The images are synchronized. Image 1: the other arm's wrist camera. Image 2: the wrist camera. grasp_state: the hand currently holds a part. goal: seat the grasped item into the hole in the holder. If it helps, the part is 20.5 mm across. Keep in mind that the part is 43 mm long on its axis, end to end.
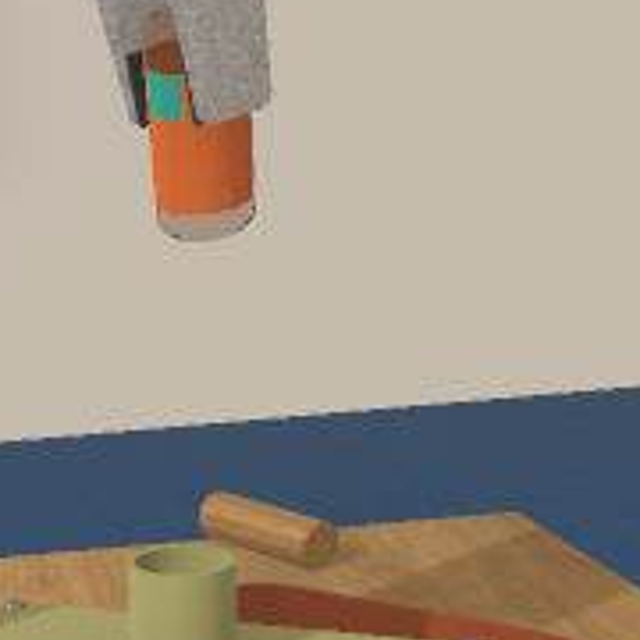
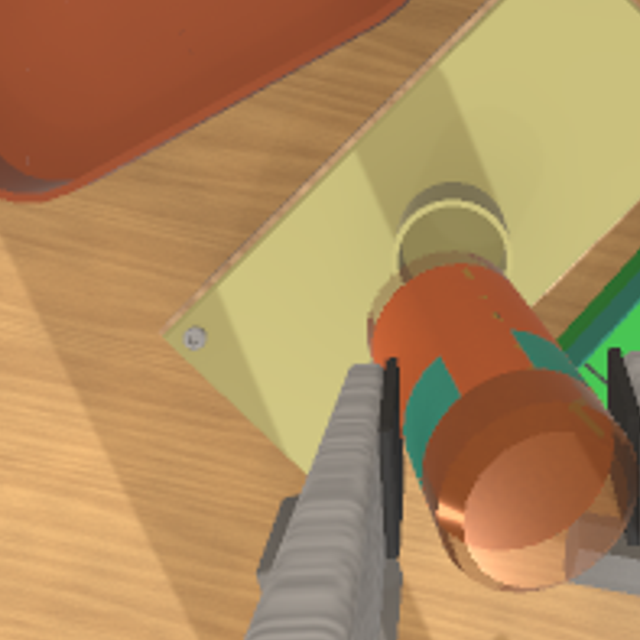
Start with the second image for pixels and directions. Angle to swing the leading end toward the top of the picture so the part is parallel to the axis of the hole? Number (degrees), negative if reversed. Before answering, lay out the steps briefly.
Leading end at [440, 318]
30 mm back along its center line: [506, 436]
If it were straight, that would be at [437, 396]
The difference has a component of 46.2 px toward the bottom of the picture
At about 9.26 px/mm, that's 46.2 / 9.26 = 5.0 mm
Its back end leans asin(5.0 / 30) = 10° that way, so its leading end points toward the top of the picture
=> -10
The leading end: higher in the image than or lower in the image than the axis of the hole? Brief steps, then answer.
Leading end at [440, 318], hole at [452, 260]
Gap along the axis ≈ 72.2 mm
Pushed straight in, it lands at [444, 219]
Its miss has a component of 40.5 px toward the top of the picture
Scale that way ≈ 4.98 px/mm
Offset = 40.5 / 4.98 = 8.1 mm
=> higher
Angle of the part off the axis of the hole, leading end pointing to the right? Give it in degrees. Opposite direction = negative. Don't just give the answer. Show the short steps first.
Leading end at [440, 318]
30 mm back along its center line: [506, 436]
If it were straight, that would be at [437, 396]
The difference has a component of 69.3 px to the right
At about 9.47 px/mm, that's 69.3 / 9.47 = 7.3 mm
Its back end leans asin(7.3 / 30) = 14° that way, so its leading end points to the left
=> -14
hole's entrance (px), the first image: [181, 560]
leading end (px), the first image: [206, 226]
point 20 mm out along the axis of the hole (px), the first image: [179, 473]
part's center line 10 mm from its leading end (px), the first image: [203, 179]
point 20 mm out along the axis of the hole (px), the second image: [452, 284]
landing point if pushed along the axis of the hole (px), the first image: [211, 553]
